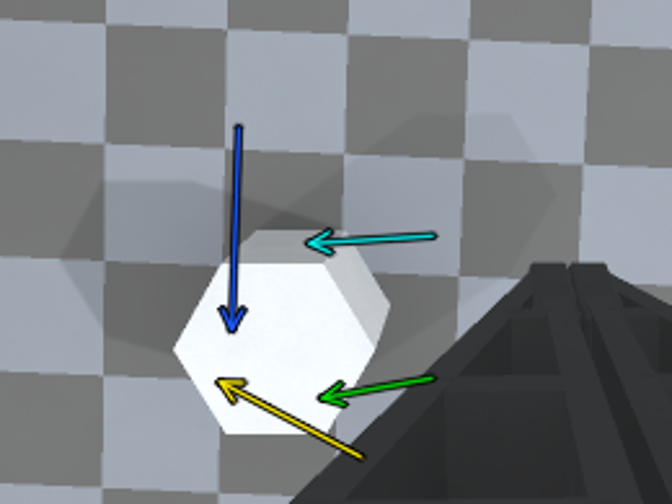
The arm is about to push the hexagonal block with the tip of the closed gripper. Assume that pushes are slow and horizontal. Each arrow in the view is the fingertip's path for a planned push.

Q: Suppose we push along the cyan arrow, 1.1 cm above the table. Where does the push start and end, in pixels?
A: From (433, 236) to (309, 243)

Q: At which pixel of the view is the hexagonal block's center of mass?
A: (289, 325)

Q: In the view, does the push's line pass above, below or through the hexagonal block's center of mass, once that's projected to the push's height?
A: Above it

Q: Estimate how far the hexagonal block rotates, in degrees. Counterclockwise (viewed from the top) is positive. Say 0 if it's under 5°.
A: 34
